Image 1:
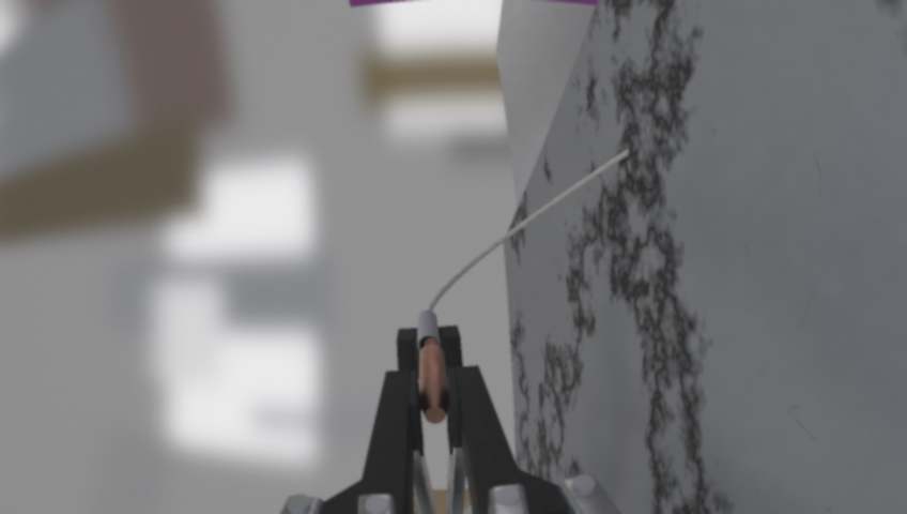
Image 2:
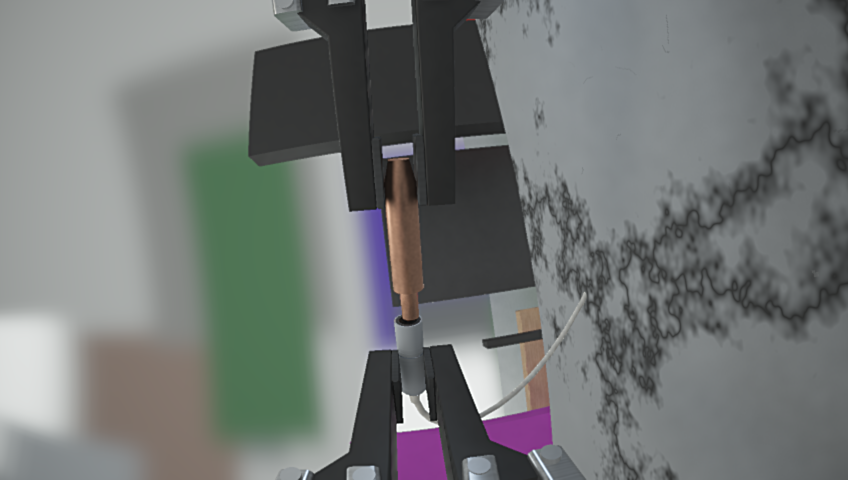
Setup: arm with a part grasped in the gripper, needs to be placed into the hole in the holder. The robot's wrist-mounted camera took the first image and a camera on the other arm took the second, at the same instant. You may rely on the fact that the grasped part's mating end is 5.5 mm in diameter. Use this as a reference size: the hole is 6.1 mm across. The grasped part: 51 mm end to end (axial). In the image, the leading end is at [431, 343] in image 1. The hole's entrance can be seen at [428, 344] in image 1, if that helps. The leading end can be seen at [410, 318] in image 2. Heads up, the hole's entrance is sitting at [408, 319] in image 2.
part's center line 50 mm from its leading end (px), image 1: [435, 413]
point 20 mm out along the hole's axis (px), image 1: [429, 368]
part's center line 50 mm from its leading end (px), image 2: [398, 162]
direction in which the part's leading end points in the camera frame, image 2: [0.07, 0.95, 0.30]
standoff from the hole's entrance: 0.2 mm
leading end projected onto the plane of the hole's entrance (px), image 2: [411, 318]
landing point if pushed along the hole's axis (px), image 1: [431, 343]
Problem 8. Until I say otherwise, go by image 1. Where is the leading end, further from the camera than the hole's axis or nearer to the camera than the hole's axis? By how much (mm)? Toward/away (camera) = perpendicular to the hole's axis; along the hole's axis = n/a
nearer, 0.7 mm
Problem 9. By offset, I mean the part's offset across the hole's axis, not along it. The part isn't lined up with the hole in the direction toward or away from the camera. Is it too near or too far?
Too near
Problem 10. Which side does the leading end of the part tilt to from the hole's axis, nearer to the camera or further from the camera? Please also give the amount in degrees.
0 degrees
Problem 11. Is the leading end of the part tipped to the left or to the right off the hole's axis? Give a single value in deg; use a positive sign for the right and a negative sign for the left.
0
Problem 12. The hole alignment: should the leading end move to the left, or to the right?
left
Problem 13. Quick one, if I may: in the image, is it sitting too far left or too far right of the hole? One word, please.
right
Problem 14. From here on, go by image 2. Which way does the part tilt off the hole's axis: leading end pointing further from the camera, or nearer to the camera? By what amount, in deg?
0 degrees
